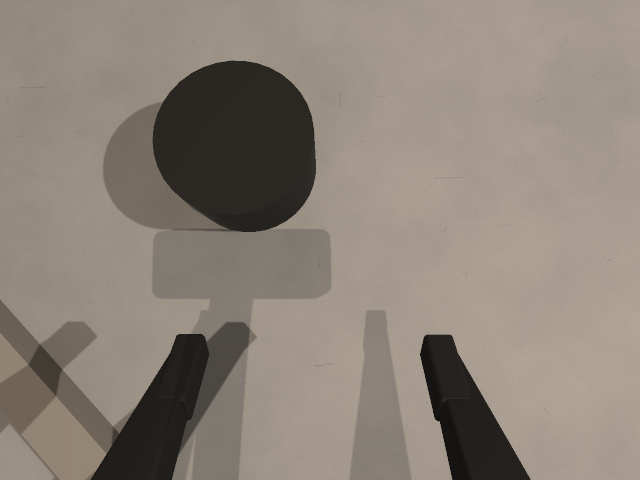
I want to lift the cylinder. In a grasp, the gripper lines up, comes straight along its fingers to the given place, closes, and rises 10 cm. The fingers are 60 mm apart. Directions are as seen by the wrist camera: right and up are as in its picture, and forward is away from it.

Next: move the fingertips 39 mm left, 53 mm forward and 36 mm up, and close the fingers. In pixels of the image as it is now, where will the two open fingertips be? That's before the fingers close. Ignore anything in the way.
[146, 223] and [292, 223]

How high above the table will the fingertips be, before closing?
22 mm

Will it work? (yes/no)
no

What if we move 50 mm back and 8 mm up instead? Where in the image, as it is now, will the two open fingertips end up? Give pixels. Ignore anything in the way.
[122, 373] and [498, 375]

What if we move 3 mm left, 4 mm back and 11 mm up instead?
[192, 309] and [415, 309]

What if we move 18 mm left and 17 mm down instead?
[142, 403] and [356, 404]

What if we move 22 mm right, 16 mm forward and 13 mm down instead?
[290, 370] and [478, 371]

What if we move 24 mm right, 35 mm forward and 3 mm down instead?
[299, 329] and [464, 329]

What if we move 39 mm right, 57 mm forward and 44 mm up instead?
[336, 205] and [480, 205]

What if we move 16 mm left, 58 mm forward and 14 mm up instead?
[208, 276] and [350, 277]
